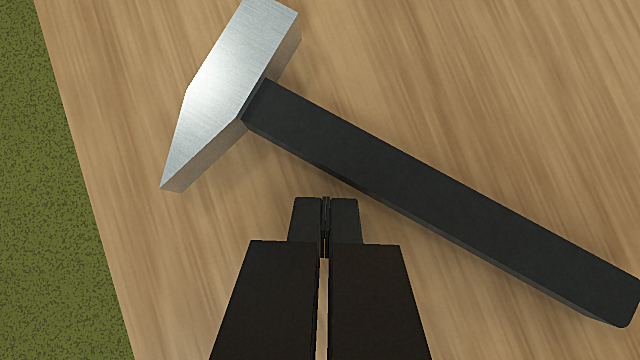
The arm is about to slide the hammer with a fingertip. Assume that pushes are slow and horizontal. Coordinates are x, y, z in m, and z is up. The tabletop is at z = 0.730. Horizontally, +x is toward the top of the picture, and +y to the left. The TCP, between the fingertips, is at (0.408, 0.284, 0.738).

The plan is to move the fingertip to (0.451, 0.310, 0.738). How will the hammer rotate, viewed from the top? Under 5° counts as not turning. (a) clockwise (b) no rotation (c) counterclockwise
c

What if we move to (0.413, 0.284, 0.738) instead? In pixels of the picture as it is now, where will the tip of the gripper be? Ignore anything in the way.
(325, 199)
